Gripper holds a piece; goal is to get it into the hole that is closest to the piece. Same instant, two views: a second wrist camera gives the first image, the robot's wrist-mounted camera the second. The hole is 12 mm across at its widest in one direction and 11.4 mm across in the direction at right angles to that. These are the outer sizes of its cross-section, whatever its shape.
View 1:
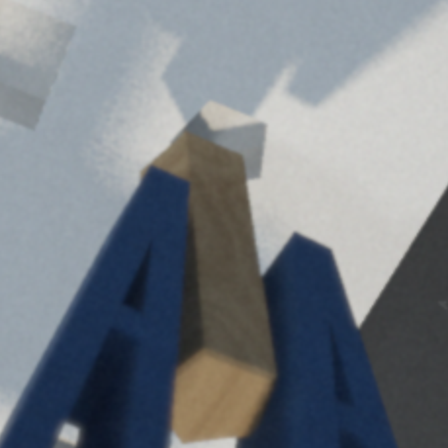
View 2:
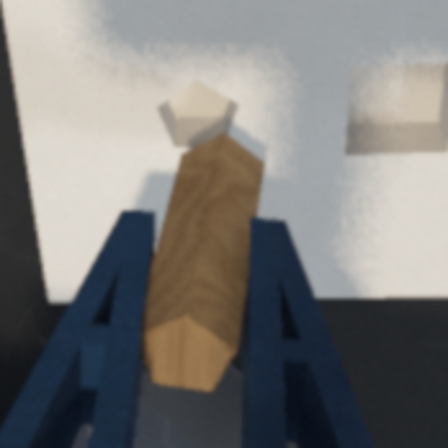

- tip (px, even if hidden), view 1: (193, 175)
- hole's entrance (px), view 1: (221, 147)
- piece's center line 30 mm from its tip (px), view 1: (209, 345)
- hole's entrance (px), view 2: (198, 117)
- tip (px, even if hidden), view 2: (222, 167)
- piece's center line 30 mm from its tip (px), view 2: (193, 311)
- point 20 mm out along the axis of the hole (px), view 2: (197, 198)
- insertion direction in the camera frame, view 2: [0.08, -0.63, 0.78]
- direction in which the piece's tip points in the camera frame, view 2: [0.21, -0.61, 0.76]
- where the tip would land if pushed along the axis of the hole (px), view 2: (221, 123)
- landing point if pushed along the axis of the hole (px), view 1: (199, 128)
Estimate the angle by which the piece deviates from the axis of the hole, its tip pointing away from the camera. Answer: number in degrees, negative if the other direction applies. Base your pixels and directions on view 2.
+1
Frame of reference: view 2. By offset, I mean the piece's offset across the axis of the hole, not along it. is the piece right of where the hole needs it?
yes
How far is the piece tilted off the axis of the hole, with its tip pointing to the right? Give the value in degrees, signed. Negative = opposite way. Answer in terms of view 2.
+7
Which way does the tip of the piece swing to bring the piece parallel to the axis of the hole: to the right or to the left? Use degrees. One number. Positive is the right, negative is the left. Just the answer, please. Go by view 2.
-7
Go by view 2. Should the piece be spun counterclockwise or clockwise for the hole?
Counterclockwise
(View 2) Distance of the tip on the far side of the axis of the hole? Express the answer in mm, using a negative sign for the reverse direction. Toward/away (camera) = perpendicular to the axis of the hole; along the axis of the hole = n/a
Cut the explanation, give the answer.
+1
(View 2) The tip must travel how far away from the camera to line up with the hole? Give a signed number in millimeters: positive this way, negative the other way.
-1
